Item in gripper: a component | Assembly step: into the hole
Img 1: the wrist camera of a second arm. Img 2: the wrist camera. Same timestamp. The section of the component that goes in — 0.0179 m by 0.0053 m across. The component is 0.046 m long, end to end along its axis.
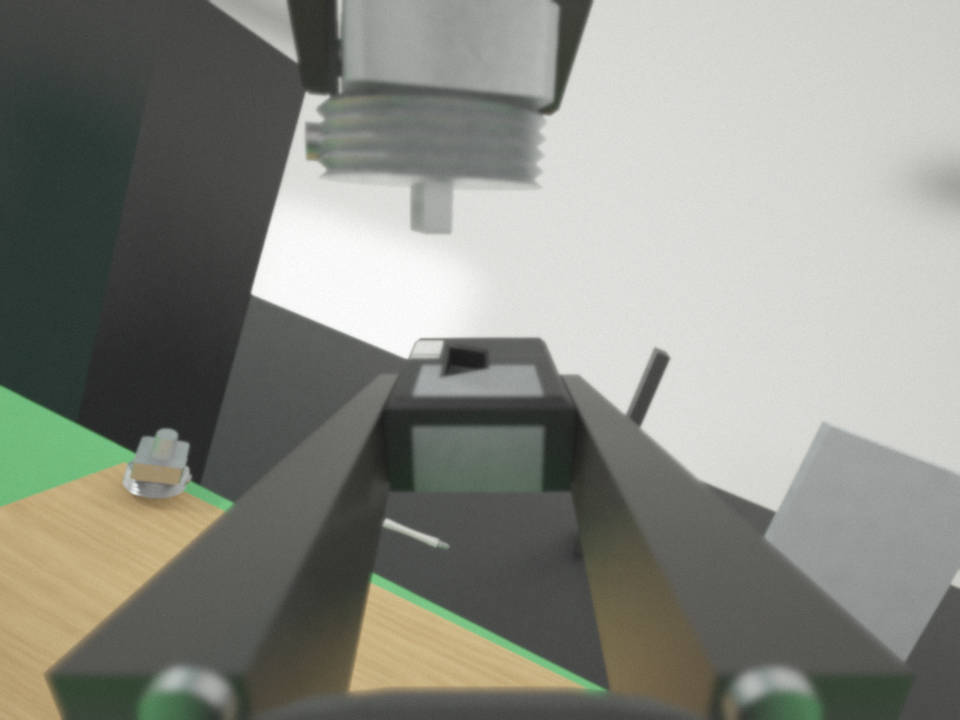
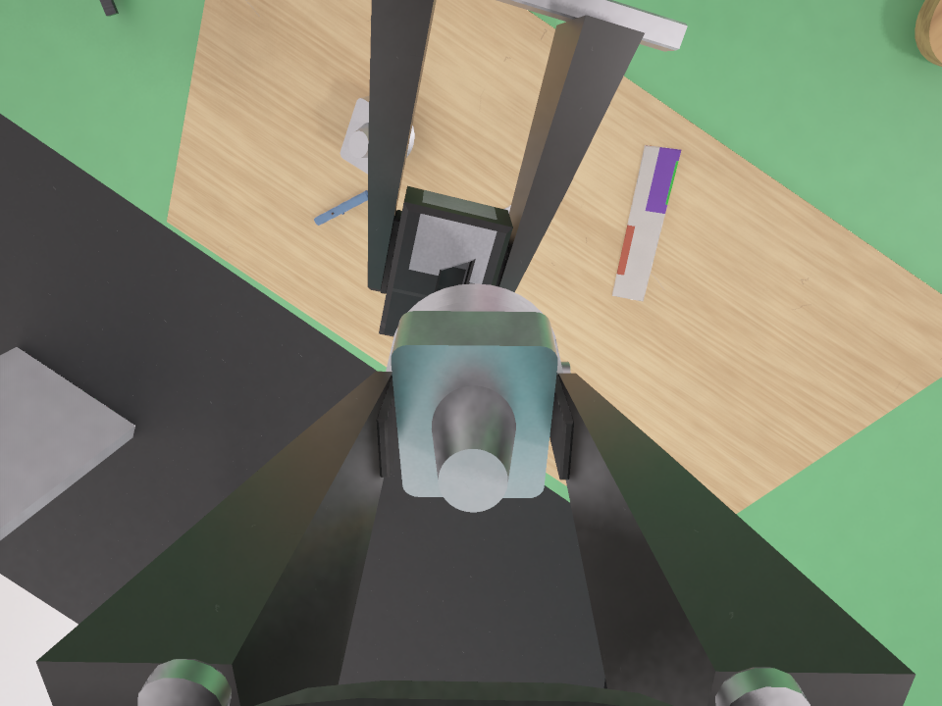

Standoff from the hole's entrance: 23 mm
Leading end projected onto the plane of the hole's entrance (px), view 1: (434, 358)
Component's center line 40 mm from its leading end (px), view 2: (473, 457)
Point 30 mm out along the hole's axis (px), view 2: (450, 351)
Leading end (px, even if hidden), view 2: (474, 340)
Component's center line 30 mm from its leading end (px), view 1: (434, 46)
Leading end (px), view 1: (431, 232)

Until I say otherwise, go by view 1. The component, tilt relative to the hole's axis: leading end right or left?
Left

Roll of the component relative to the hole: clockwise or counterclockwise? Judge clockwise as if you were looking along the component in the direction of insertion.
Counterclockwise

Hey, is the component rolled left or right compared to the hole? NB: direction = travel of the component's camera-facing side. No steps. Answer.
Right
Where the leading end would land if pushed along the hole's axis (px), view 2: (471, 297)
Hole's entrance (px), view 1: (466, 358)
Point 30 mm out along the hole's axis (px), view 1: (465, 194)
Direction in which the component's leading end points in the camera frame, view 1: [-0.04, 0.97, 0.25]

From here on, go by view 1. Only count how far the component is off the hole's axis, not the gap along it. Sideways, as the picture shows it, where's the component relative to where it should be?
Too far left

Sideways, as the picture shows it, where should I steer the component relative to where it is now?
Further right
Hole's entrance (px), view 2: (450, 294)

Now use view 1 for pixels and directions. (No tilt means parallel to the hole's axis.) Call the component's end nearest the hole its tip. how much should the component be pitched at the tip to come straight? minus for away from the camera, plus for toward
-2.3°

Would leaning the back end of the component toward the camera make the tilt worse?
No
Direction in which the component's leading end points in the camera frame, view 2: [0.01, -0.56, 0.83]

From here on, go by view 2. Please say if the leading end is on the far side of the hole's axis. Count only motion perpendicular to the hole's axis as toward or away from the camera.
Yes

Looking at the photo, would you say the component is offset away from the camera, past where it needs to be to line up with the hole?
Yes
